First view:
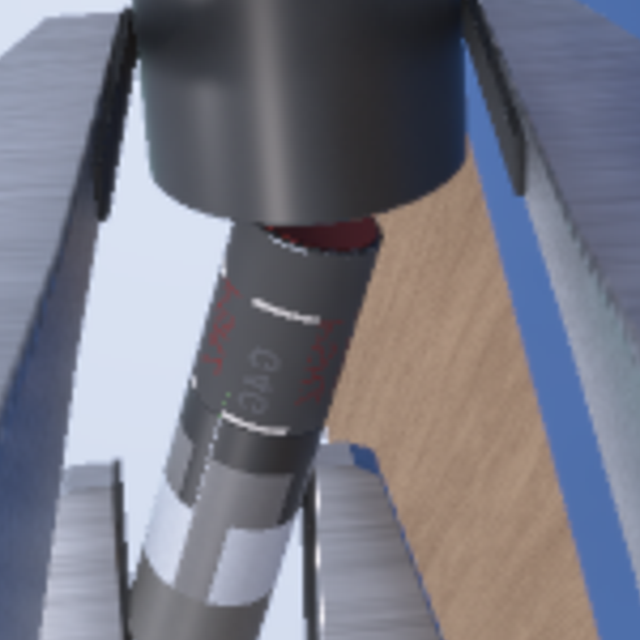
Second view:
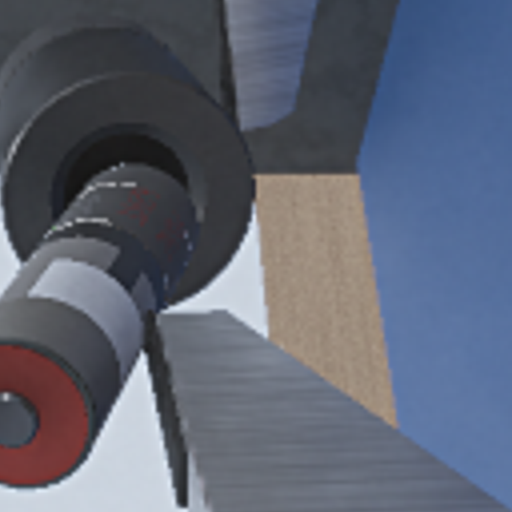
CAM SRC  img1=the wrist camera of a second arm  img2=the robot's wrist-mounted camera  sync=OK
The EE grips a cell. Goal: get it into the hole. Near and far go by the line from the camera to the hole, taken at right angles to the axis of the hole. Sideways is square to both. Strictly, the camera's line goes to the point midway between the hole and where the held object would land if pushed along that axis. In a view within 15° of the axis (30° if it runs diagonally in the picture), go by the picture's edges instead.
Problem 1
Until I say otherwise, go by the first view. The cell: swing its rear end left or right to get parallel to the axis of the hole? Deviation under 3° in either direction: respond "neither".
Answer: Right
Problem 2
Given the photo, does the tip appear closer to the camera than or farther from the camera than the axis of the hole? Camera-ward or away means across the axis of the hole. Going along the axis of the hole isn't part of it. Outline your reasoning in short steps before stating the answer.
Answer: The first view: tip at [312, 213], hole at [307, 155]
The second view: tip at [136, 223], hole at [128, 197]
Let g be the gap along the axis, d the offset away from the first view's camera, and s the offset to the right in the first view
s ≈ 0.0 mm
In the first view it looks 5.6 mm out along the axis: 0.91 g - 0.41 d = 5.6
In the second view it looks 3.1 mm out along the axis: 0.27 g + 0.93 d + 0.25 s = 3.1
Solving: g = 6.8 mm, d = 1.4 mm
Answer: Farther
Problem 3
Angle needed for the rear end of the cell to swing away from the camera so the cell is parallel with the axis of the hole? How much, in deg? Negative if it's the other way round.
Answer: -1
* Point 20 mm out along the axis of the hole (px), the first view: [321, 343]
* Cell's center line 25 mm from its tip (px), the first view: [248, 430]
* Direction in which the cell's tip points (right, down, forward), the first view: [0.24, -0.92, -0.30]
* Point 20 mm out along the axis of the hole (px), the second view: [149, 246]
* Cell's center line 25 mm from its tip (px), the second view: [83, 305]
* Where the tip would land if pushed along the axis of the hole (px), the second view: [130, 208]
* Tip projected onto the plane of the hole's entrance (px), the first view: [307, 149]
